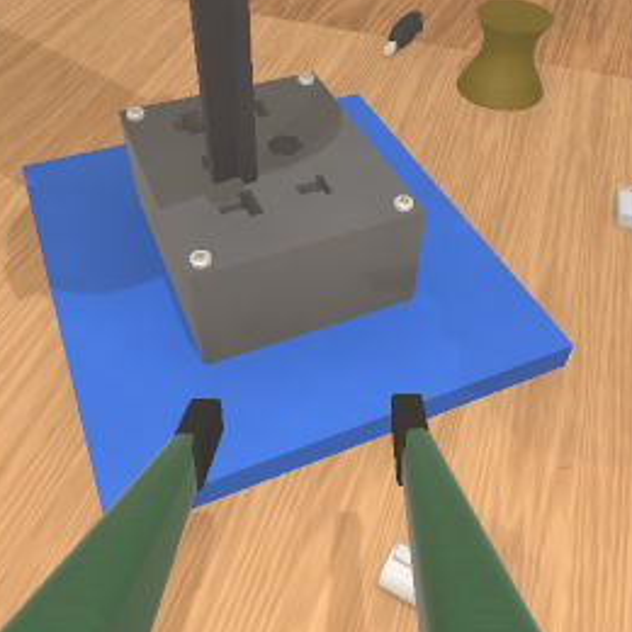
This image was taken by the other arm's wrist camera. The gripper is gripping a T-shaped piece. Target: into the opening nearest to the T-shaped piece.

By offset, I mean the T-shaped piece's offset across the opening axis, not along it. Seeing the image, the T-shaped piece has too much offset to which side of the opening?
The left

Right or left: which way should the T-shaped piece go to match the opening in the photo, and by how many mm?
Right, 1.5 mm

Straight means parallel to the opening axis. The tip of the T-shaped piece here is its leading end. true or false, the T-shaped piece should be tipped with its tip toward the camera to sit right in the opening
true

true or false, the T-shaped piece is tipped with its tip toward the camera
false

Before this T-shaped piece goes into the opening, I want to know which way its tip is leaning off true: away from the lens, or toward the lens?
Away from the lens
